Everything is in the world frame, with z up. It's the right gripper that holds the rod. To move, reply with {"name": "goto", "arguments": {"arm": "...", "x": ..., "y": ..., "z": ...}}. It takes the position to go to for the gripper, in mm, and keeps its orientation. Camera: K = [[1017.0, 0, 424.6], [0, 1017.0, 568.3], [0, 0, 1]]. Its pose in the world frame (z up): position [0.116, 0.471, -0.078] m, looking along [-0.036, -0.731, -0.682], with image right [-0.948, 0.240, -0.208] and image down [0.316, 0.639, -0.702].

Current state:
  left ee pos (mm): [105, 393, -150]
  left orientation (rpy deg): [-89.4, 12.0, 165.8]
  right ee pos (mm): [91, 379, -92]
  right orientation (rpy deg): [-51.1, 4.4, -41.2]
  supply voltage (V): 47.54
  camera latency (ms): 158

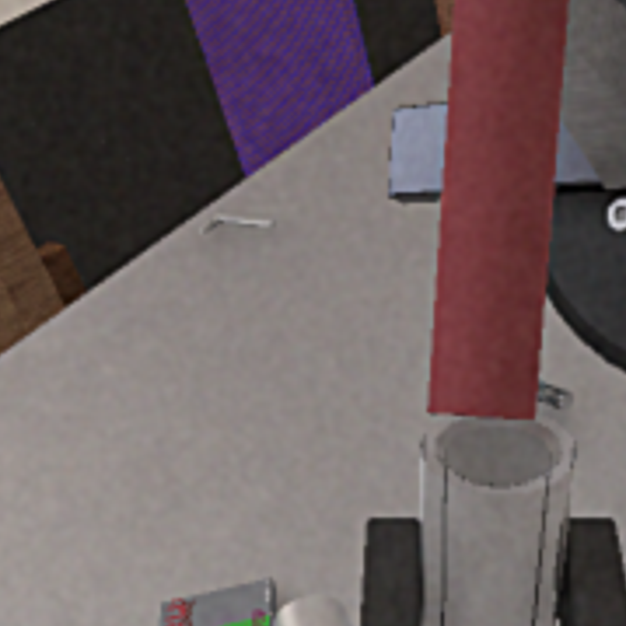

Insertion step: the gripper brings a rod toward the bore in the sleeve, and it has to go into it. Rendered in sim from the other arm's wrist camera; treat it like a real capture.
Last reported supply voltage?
47.54 V
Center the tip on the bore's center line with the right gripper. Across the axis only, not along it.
{"name": "goto", "arguments": {"arm": "right", "x": 89, "y": 380, "z": -92}}
